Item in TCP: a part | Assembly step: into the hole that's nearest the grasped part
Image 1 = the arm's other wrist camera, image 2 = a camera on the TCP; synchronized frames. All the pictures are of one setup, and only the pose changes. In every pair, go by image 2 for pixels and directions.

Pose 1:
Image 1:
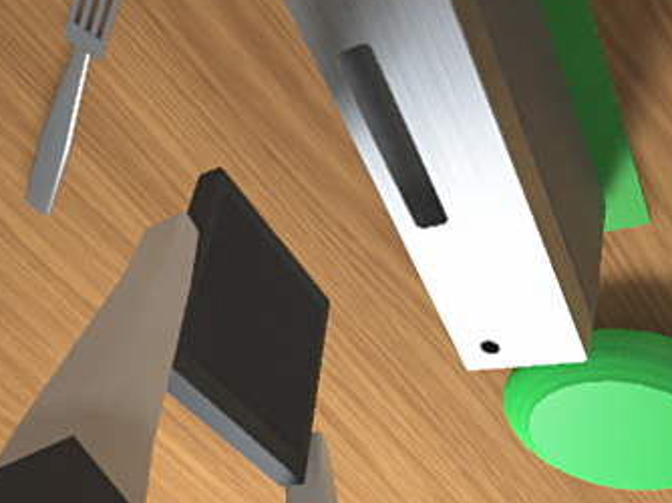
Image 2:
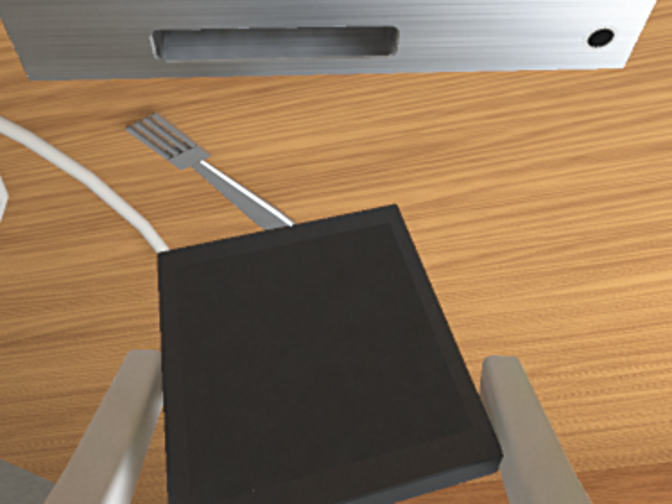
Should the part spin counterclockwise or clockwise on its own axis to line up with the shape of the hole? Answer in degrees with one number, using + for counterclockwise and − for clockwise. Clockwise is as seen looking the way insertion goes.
0
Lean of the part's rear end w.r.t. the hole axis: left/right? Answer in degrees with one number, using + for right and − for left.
+11
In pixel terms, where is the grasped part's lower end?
(282, 236)
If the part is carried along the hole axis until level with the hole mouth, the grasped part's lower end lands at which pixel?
(282, 118)

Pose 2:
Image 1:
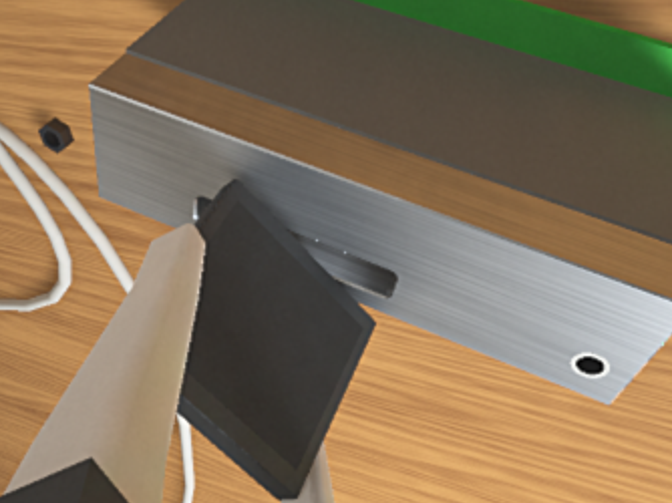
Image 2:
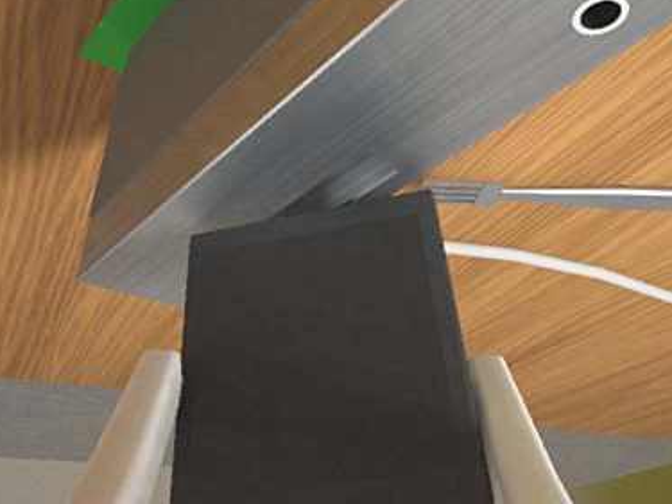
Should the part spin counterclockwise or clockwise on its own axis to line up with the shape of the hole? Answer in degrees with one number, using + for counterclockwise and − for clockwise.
+36
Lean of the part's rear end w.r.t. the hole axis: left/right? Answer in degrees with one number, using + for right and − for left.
+2
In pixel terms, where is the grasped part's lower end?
(311, 219)
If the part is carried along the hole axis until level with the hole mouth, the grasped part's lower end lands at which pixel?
(310, 210)

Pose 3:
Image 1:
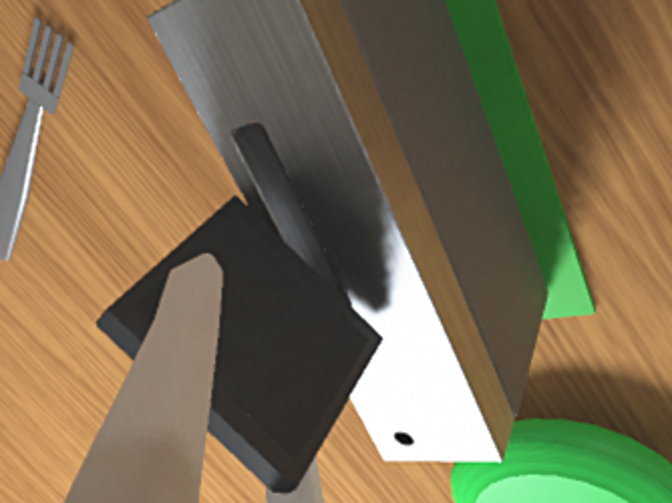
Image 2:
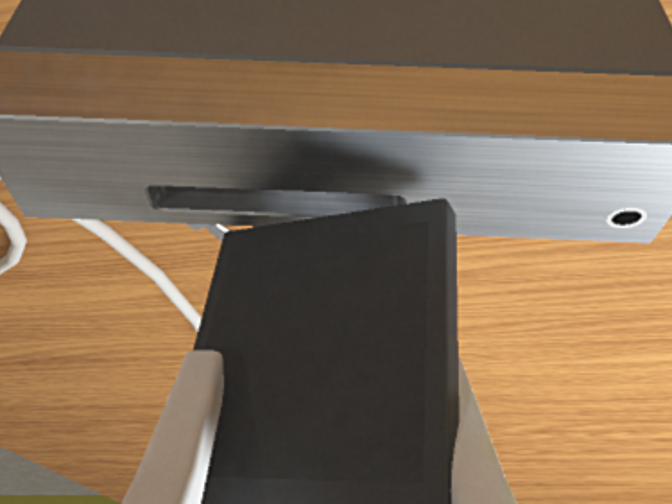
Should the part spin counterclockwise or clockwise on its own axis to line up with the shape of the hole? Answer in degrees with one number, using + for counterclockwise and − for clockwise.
-27
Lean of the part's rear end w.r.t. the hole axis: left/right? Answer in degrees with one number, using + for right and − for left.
-5
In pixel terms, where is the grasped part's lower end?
(333, 223)
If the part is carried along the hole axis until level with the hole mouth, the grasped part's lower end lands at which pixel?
(333, 210)

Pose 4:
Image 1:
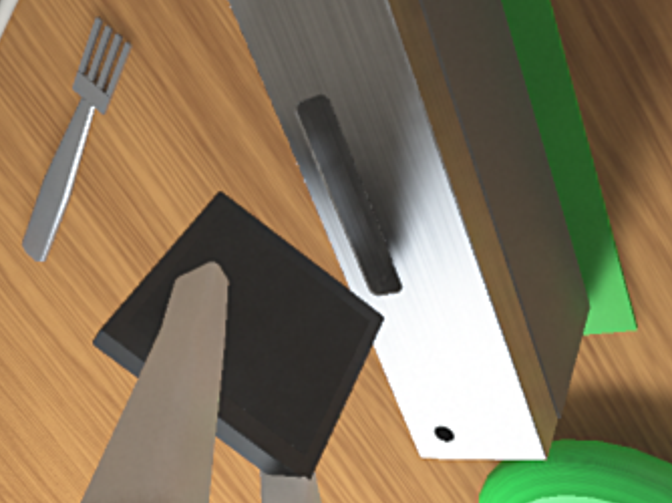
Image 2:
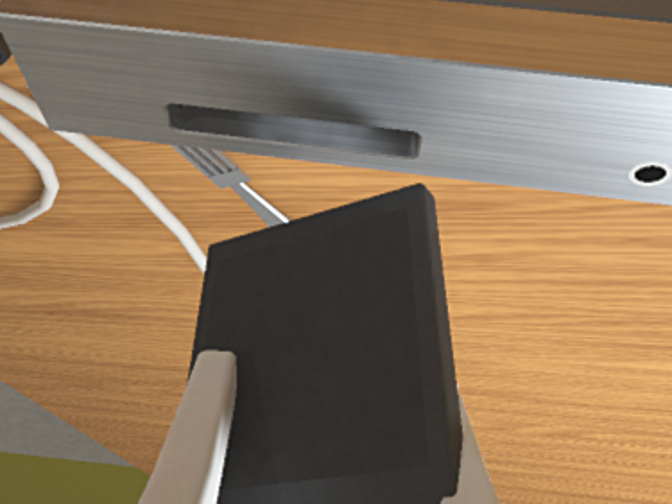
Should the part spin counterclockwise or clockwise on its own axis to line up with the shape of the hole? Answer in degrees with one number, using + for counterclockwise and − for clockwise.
-30
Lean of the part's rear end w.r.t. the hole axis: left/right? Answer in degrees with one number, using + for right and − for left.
+7
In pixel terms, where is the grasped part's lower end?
(315, 222)
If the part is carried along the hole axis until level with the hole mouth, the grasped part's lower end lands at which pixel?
(324, 169)

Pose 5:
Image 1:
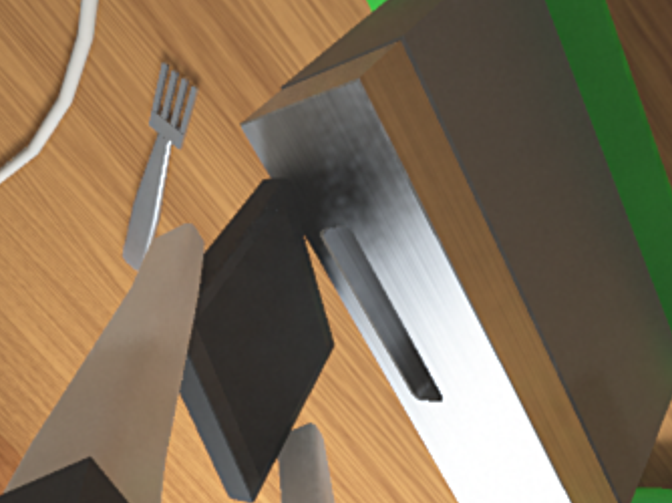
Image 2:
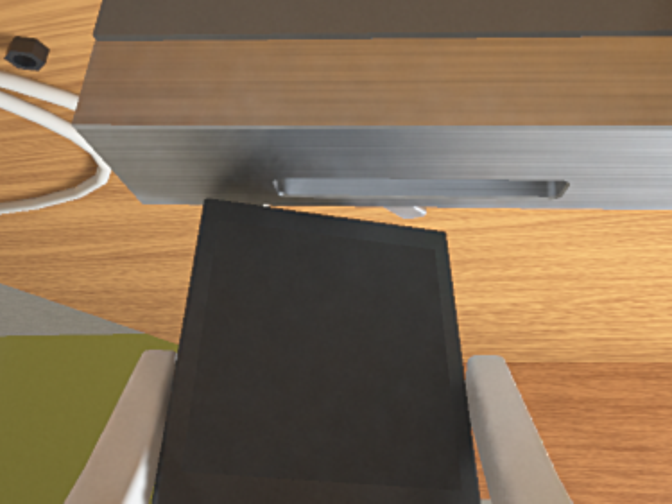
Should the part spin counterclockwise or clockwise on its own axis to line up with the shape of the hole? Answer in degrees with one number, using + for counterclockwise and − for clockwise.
+17
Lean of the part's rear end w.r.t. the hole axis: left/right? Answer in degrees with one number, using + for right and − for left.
+2
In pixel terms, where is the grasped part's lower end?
(326, 222)
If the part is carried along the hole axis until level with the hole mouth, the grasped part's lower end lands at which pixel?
(326, 214)

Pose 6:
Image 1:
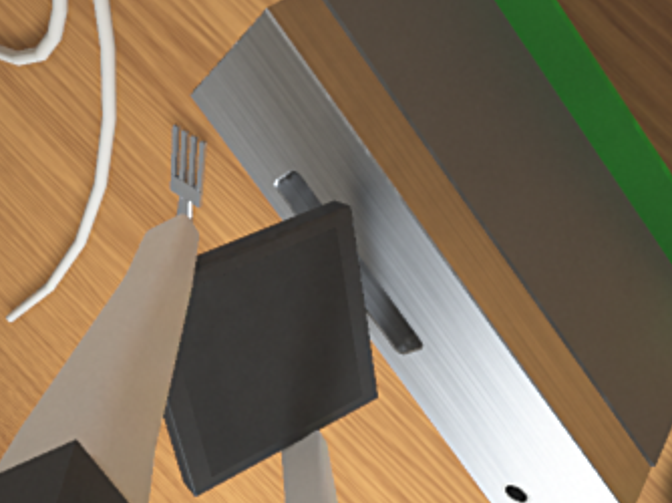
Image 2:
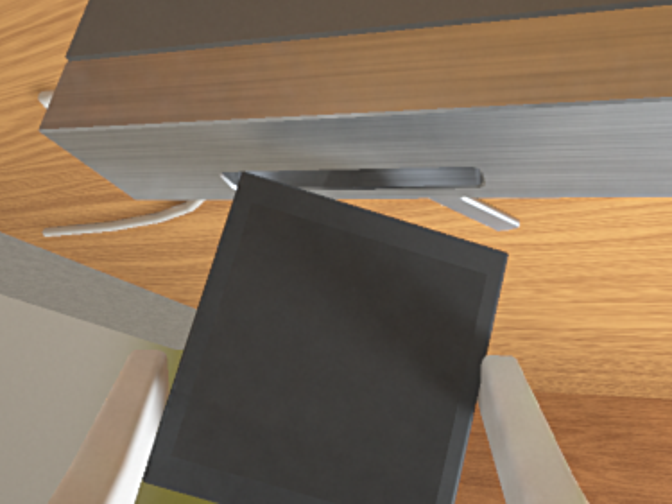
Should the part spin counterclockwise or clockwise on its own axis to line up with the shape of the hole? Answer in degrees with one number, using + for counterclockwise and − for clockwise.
+28
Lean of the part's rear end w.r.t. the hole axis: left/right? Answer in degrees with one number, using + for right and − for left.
-10
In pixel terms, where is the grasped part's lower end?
(374, 212)
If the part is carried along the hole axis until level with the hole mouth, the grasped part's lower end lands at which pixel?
(377, 172)
